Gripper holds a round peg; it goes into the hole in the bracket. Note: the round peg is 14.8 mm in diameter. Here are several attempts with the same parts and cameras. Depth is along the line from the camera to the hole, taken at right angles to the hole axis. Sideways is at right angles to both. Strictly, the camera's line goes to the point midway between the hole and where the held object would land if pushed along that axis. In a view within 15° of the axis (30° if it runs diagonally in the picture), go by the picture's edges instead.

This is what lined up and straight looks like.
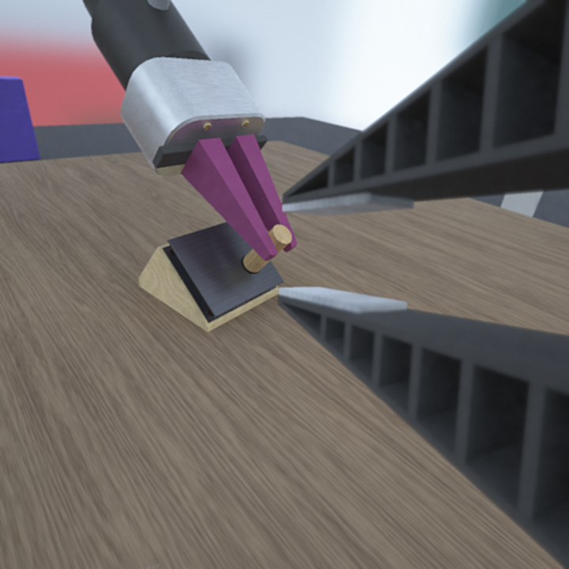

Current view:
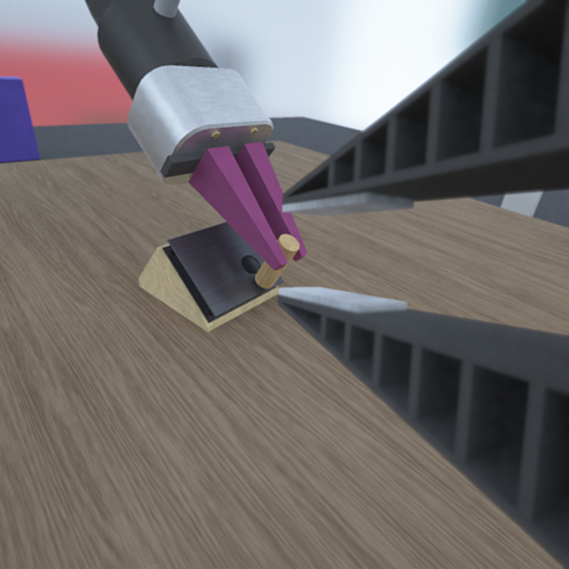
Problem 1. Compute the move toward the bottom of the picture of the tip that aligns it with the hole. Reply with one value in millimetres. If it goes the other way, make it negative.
-15

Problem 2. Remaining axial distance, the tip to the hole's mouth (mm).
4 mm

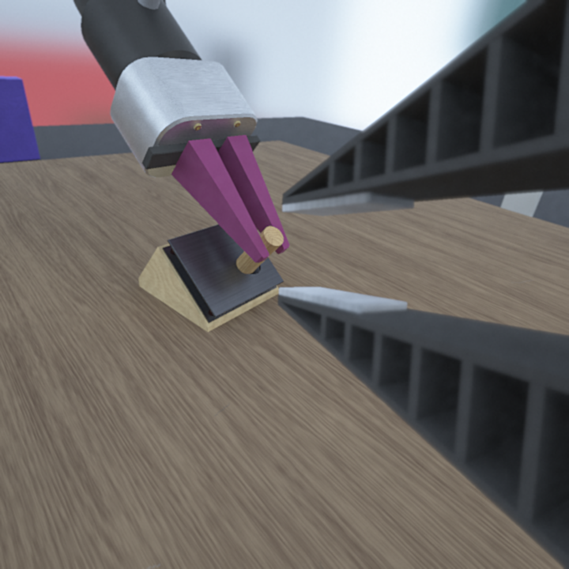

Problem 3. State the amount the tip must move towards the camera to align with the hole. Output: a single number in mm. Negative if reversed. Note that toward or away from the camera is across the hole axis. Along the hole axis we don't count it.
-4

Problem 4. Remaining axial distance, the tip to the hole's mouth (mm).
0 mm

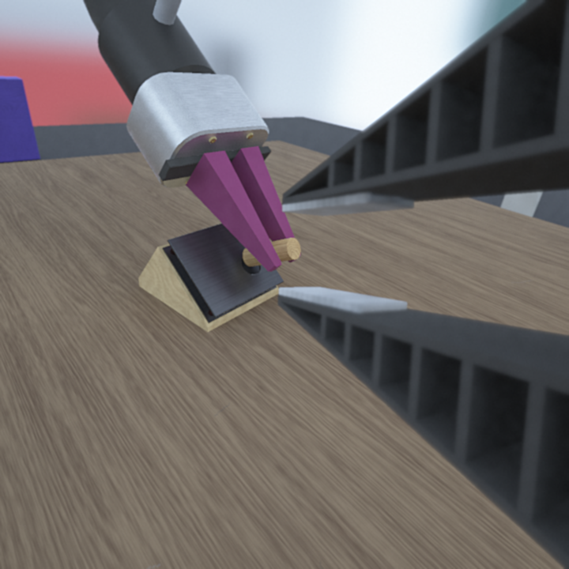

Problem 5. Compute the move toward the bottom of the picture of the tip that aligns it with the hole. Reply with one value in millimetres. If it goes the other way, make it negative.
+5

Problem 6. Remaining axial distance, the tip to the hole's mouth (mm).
4 mm

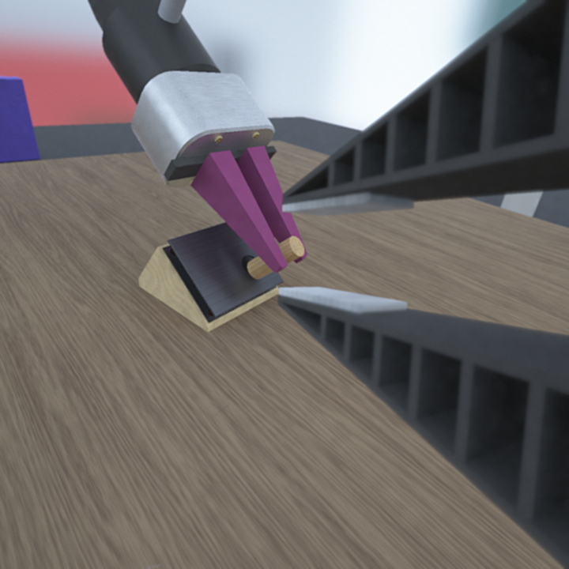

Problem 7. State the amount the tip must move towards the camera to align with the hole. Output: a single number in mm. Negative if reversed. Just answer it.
-4

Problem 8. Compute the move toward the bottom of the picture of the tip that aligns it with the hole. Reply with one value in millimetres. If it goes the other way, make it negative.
-5

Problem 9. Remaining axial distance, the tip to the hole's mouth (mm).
3 mm

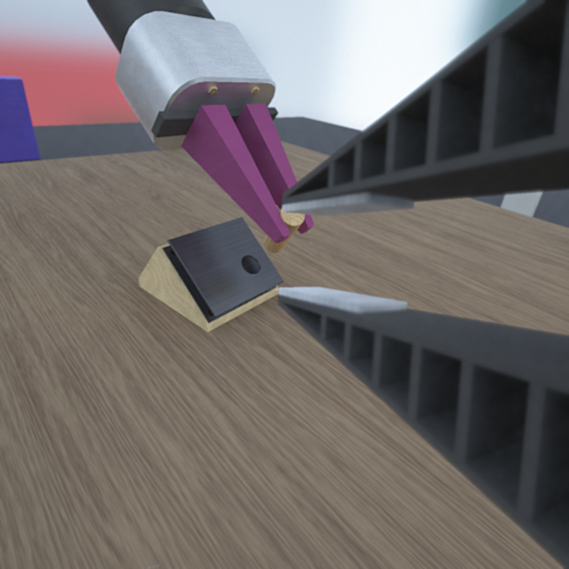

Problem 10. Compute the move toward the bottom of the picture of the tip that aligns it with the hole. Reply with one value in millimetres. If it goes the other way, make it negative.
0

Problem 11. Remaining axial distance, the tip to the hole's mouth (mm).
32 mm

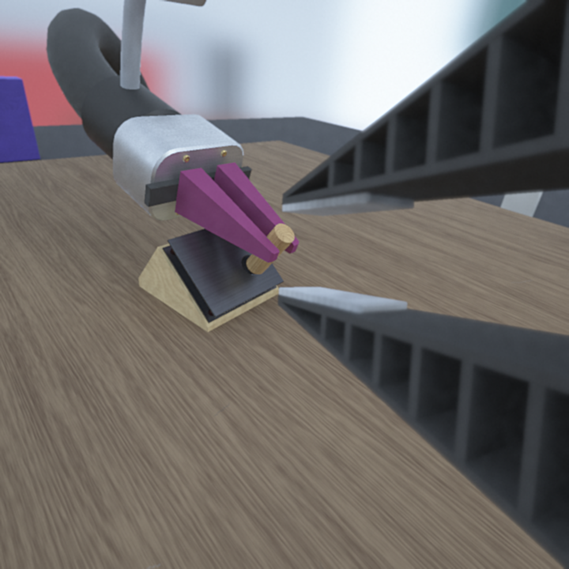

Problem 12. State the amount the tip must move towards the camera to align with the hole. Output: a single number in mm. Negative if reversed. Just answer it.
-4

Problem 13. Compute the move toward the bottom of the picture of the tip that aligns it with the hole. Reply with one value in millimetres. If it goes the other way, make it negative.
-3

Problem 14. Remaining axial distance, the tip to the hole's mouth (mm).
7 mm
